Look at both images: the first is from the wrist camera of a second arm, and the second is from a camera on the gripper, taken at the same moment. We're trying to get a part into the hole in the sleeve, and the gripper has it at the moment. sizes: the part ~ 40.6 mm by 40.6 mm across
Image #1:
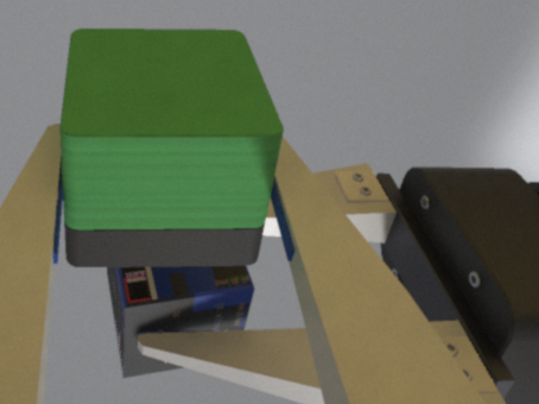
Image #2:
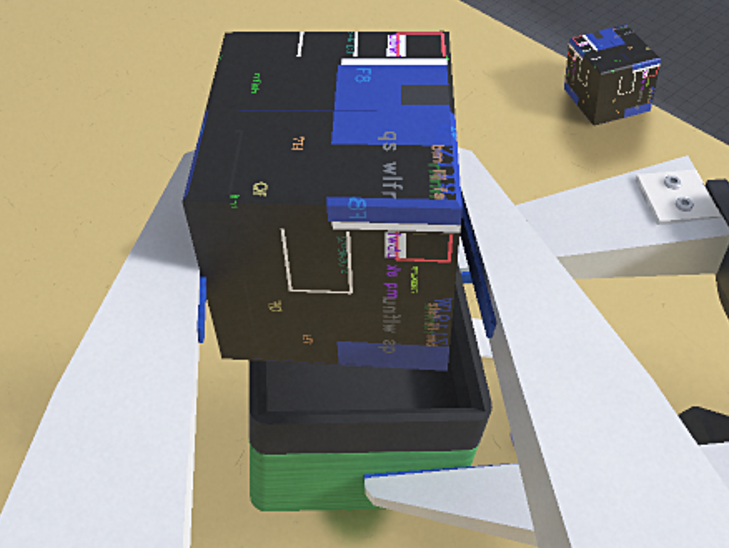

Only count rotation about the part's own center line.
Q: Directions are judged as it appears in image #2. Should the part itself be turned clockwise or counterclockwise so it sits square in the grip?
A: counterclockwise
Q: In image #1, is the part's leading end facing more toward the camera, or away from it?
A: toward
